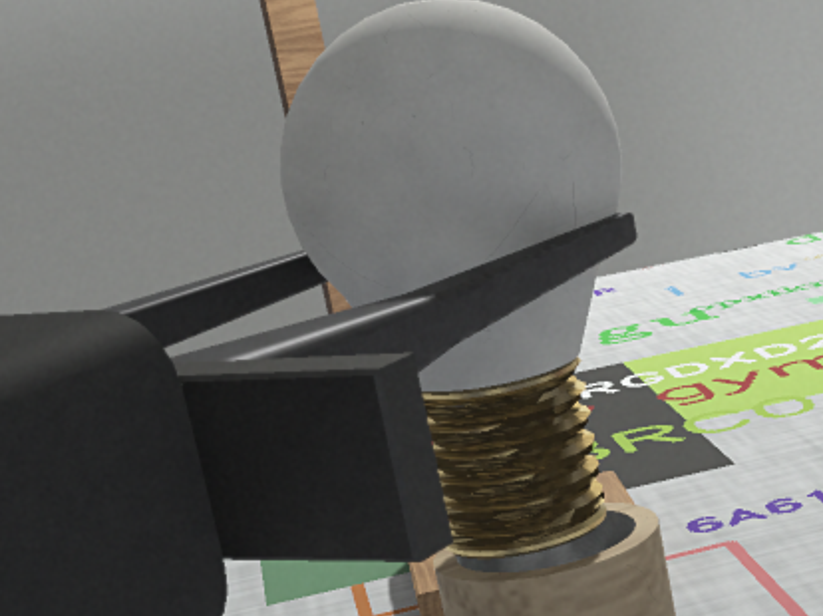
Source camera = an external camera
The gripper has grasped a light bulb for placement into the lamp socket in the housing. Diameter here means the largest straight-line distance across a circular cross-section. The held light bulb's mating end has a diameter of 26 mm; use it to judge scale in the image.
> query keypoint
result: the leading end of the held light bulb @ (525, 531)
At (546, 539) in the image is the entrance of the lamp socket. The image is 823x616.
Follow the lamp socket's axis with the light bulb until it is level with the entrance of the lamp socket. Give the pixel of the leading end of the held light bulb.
(528, 545)
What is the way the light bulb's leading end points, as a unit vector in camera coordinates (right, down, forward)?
[0.15, 0.96, 0.25]
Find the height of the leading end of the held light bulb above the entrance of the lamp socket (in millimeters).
2 mm
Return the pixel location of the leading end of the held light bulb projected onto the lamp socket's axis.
(543, 525)
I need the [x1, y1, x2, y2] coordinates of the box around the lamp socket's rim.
[456, 509, 635, 572]
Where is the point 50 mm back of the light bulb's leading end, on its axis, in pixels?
(461, 207)
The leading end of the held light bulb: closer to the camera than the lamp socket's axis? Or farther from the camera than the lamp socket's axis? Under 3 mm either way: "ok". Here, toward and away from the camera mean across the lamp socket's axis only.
ok
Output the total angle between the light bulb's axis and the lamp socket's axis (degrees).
0°
